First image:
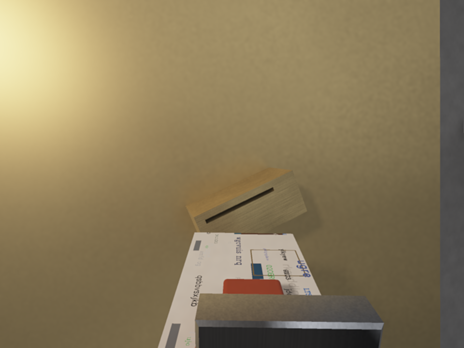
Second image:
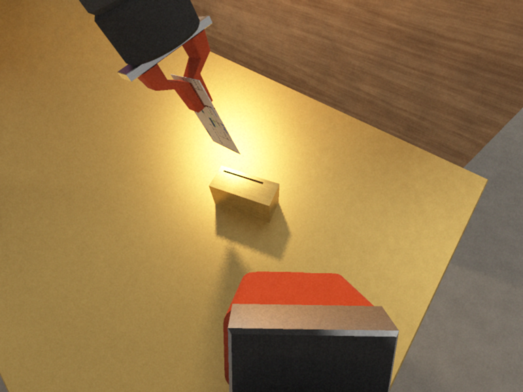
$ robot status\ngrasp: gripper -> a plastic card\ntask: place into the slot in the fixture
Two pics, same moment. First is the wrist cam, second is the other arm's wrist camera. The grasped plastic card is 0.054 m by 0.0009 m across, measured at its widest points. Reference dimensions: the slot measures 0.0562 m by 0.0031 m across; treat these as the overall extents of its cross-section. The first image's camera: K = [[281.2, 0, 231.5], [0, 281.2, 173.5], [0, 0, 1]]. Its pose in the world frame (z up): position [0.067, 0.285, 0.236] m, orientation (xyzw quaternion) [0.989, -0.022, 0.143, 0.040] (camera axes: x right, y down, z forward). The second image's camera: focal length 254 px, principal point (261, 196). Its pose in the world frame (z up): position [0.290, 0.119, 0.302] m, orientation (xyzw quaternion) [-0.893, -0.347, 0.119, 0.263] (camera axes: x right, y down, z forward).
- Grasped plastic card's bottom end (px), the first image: (243, 233)
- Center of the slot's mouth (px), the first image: (240, 204)
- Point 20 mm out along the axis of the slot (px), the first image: (250, 210)
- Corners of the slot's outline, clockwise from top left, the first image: (204, 219), (272, 187), (274, 190), (206, 223)
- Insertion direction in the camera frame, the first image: [-0.29, -0.07, 0.96]
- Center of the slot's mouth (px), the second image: (242, 176)
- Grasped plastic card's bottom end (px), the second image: (226, 147)
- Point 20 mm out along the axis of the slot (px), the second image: (241, 166)
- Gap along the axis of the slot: 48.1 mm
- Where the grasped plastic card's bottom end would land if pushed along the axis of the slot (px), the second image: (231, 173)
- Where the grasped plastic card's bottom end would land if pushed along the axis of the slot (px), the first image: (221, 215)

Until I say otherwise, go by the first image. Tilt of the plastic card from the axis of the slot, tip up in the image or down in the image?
Up

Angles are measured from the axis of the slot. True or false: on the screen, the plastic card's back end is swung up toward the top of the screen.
False

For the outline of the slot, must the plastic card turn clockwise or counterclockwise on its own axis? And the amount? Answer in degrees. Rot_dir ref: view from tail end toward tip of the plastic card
22° counterclockwise

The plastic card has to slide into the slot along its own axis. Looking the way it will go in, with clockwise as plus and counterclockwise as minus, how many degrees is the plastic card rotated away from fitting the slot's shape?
+22°

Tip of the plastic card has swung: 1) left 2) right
2

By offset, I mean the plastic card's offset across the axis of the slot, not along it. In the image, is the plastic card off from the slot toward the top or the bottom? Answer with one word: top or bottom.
bottom
